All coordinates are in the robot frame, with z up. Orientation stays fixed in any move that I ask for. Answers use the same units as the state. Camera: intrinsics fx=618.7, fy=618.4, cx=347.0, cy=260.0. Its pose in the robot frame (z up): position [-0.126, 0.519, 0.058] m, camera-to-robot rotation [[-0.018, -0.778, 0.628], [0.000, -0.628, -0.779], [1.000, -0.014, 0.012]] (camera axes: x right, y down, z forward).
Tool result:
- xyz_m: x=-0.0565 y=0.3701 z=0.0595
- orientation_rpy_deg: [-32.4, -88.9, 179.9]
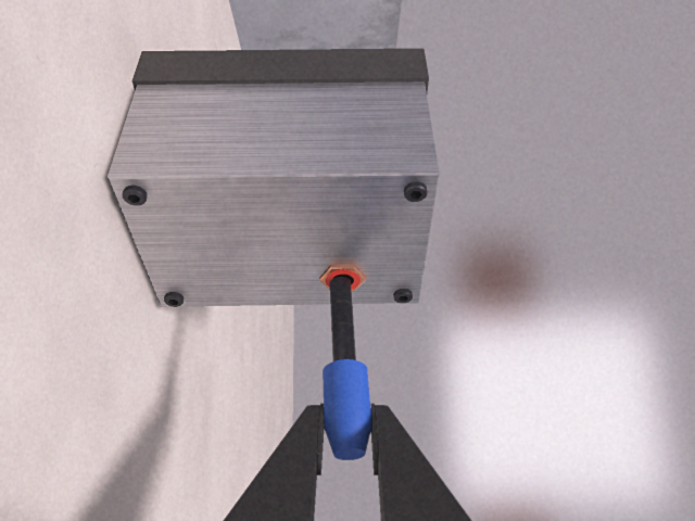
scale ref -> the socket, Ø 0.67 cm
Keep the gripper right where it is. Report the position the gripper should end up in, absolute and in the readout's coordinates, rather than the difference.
x=-0.0565 y=0.3701 z=0.0595

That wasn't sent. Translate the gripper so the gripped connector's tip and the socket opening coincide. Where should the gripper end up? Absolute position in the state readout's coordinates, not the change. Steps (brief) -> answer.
Now at x=-0.0565 y=0.3701 z=0.0595
Move by x=0.0002 y=-0.0003 z=0.0008
x: -0.0565 + 0.0002 = -0.0563
y: 0.3701 - 0.0003 = 0.3698
z: 0.0595 + 0.0008 = 0.0603
So: x=-0.0563 y=0.3698 z=0.0603
